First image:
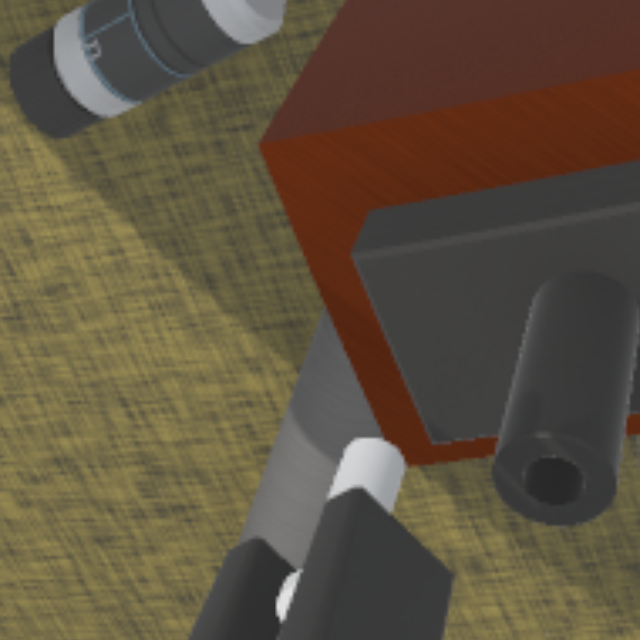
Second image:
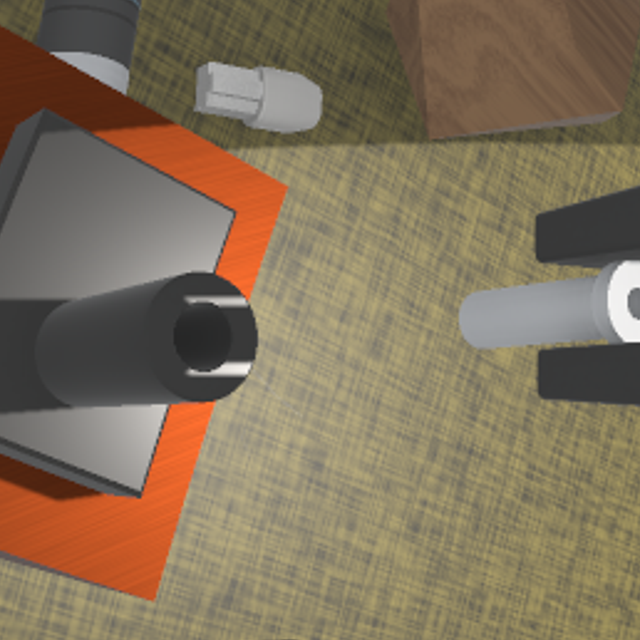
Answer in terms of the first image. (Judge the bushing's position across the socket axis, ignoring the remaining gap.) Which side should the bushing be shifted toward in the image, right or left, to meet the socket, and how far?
Right, 18 mm
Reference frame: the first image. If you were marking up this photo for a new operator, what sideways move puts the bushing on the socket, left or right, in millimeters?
Right, 18 mm
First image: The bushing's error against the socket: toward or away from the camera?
Toward
